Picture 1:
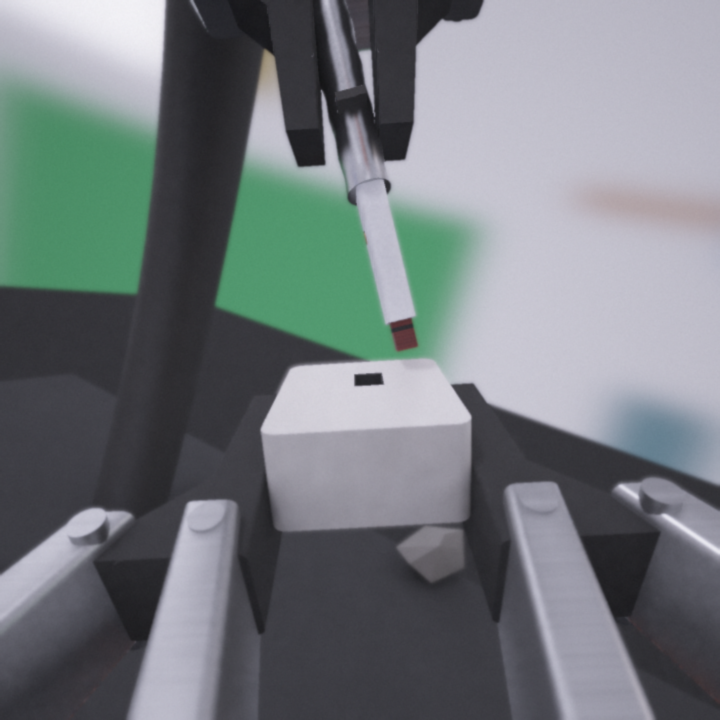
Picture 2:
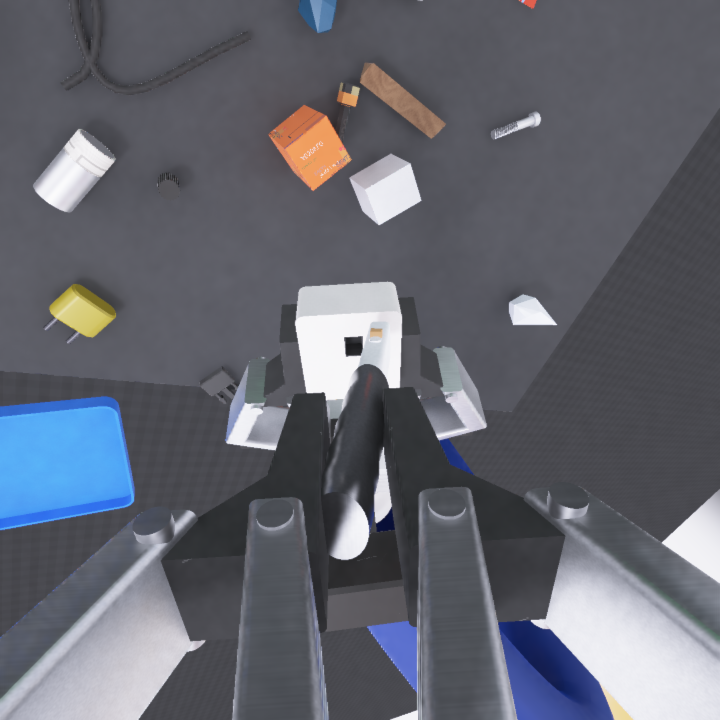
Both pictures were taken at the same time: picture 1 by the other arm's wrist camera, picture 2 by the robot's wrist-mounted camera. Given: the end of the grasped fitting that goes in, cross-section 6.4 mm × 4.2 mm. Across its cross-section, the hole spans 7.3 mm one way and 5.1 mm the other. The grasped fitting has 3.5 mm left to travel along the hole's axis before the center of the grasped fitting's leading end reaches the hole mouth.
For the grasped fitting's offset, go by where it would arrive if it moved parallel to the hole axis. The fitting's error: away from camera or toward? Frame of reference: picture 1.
Away from the camera.
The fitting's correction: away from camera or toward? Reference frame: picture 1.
Toward the camera.
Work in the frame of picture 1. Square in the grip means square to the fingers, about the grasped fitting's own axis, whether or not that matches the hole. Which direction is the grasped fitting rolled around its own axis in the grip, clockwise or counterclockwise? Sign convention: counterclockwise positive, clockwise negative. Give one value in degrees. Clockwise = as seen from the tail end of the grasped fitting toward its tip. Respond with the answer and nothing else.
-1
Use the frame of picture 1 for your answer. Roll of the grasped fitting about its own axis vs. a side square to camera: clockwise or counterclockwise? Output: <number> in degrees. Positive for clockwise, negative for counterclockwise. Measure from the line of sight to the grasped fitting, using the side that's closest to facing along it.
-5
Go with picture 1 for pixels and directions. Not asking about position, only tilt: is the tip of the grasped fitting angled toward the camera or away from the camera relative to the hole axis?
toward
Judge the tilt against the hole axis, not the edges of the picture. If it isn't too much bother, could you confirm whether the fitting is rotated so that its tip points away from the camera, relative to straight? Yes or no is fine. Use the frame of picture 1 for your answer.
No
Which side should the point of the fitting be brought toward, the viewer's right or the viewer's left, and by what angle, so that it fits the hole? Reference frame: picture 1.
The viewer's left, 11°
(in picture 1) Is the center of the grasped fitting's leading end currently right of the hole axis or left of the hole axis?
right
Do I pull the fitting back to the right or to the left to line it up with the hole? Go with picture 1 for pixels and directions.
left
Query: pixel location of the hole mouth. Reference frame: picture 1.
[368, 379]
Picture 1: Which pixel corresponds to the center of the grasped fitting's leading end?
[406, 349]
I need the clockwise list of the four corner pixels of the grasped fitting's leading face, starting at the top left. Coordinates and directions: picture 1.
[395, 351], [415, 347], [418, 346], [398, 351]
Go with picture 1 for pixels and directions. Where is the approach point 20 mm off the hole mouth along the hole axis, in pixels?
[362, 272]
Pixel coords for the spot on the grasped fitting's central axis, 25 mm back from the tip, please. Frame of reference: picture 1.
[378, 229]
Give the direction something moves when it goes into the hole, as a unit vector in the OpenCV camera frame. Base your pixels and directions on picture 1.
[0.06, 0.96, 0.26]
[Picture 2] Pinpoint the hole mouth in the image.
[353, 346]
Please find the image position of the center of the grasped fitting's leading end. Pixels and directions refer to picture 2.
[382, 333]
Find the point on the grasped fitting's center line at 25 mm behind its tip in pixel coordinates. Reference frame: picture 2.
[372, 376]
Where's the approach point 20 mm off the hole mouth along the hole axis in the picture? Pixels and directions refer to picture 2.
[356, 394]
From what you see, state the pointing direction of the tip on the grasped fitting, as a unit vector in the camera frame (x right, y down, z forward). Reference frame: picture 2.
[0.15, -0.45, 0.88]
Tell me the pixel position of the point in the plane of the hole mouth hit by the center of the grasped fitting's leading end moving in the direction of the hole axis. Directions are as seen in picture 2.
[381, 325]
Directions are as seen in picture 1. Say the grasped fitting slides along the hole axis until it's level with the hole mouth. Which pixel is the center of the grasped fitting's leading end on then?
[407, 365]
